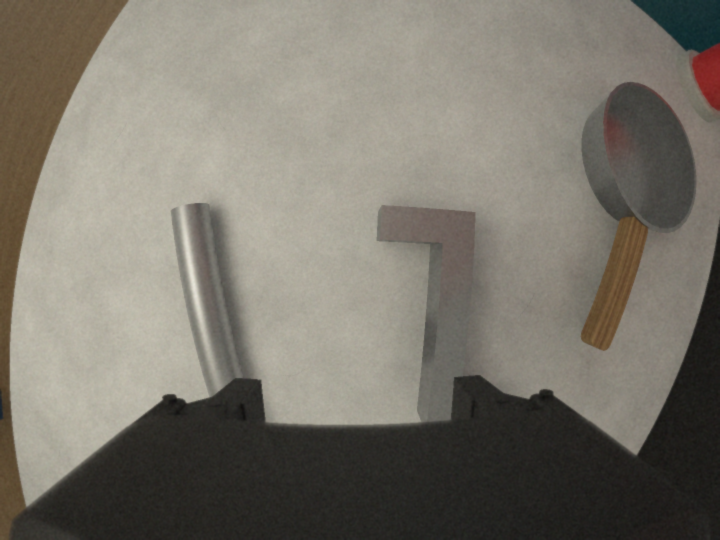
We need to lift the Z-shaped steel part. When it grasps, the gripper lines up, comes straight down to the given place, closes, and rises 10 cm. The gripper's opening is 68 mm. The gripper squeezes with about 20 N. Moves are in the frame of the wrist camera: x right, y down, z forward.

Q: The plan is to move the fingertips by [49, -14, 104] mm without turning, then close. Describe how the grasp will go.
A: It's held firmly, and lifts cleanly.
